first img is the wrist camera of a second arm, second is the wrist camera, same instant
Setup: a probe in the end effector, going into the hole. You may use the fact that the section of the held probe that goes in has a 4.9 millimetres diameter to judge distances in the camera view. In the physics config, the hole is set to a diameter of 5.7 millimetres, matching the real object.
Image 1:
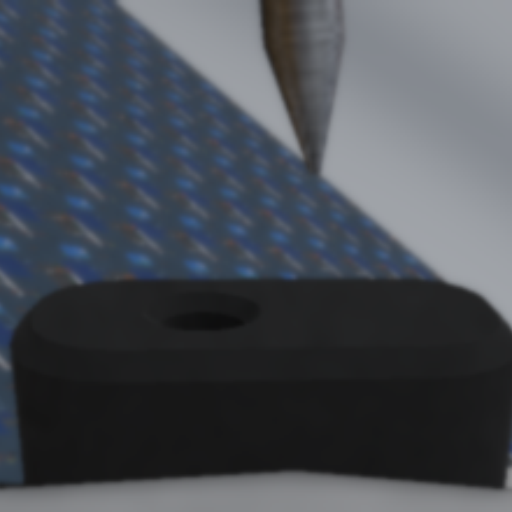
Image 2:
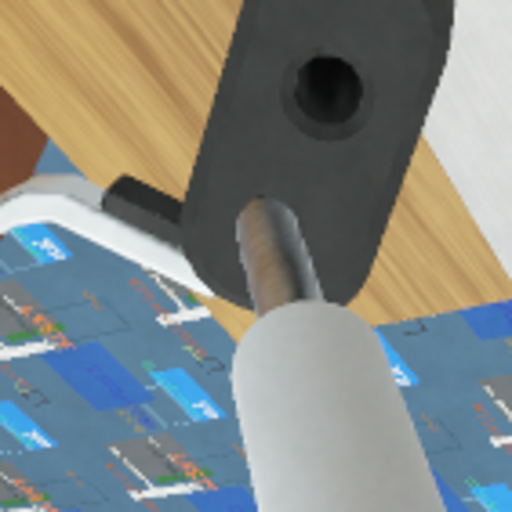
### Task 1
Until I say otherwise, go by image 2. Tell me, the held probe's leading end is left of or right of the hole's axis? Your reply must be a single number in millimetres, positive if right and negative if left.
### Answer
-2.9
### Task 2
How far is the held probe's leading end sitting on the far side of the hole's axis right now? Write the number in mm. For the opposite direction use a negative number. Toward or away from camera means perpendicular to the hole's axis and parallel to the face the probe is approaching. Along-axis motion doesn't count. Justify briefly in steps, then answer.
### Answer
Image 2: leading end at (258, 200), hole at (327, 94)
Image 1: leading end at (315, 173), hole at (202, 310)
Let g be the gap along the axis, d the offset away from image 2's camera, and s the offset to the right in image 2
s ≈ -2.9 mm
In image 2 it looks 9.4 mm out along the axis: 0.3 g + 0.95 d + 0.03 s = 9.4
In image 1 it looks 8.2 mm out along the axis: 0.95 g + 0.01 d + 0.32 s = 8.2
Solving: g = 9.5 mm, d = 7.0 mm
Answer: 7.0
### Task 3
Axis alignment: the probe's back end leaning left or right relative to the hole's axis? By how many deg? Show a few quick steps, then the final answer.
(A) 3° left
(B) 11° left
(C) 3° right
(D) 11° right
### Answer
Leading end at (258, 200)
50 mm back along its center line: (338, 471)
If it were straight, that would be at (165, 494)
The difference has a component of 158.9 px right
At about 17.16 px/mm, that's 158.9 / 17.16 = 9.3 mm
Its back end leans asin(9.3 / 50) = 11° that way, so its leading end points left
Answer: D
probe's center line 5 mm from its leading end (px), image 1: (308, 86)
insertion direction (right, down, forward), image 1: [-0.02, 0.87, 0.50]
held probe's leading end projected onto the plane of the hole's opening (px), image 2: (270, 160)
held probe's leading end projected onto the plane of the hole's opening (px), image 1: (311, 323)
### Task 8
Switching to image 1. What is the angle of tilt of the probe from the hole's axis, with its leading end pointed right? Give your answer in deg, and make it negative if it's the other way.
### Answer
6
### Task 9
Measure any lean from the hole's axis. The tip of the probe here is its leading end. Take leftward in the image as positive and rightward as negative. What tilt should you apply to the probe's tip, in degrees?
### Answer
6°
